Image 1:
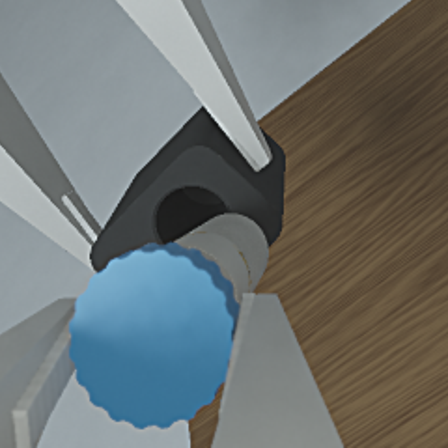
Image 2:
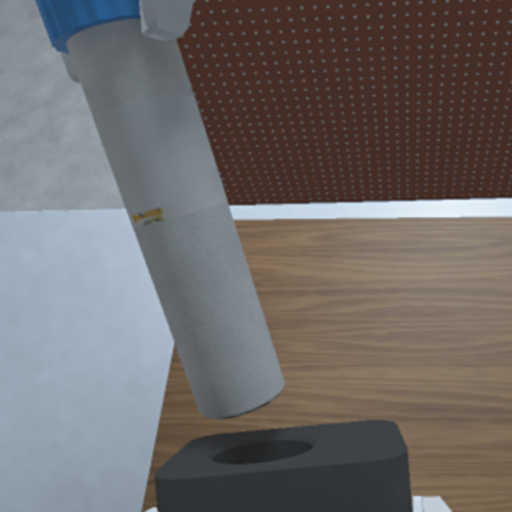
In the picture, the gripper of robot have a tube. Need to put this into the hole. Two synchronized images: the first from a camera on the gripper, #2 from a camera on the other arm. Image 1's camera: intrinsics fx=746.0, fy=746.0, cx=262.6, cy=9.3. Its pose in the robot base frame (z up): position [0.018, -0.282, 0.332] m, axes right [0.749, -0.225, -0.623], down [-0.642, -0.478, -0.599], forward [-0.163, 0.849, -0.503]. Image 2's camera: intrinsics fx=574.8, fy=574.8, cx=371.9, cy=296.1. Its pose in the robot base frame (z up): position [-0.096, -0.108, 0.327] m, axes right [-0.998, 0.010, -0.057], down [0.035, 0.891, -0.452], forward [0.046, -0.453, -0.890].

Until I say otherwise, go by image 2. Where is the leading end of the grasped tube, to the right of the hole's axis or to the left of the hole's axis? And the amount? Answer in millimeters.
left, 3.2 mm

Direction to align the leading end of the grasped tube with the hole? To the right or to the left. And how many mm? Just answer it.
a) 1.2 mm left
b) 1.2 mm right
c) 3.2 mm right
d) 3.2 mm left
c

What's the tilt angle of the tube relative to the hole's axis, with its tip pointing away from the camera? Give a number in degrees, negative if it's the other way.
12

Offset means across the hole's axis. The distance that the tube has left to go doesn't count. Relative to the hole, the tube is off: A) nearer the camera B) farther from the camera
B

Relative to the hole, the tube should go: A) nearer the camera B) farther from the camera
A

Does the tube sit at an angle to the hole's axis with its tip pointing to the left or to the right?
right

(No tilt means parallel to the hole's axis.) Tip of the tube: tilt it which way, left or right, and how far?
13° to the left
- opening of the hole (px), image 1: (192, 224)
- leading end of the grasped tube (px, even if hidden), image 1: (231, 252)
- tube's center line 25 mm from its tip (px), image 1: (216, 267)
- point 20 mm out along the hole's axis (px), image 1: (181, 258)
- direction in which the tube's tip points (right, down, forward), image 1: [0.09, 0.18, 0.98]
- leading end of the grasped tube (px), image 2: (244, 399)
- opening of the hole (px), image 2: (263, 448)
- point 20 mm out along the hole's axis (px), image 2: (255, 352)
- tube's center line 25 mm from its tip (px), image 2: (208, 295)
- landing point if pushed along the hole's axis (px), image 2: (247, 438)
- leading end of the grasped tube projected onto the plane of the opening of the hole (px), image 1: (234, 237)

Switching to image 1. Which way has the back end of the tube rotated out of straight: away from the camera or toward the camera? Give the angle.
Toward the camera, 16°

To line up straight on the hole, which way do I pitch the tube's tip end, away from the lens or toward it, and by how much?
Toward the lens, 16°
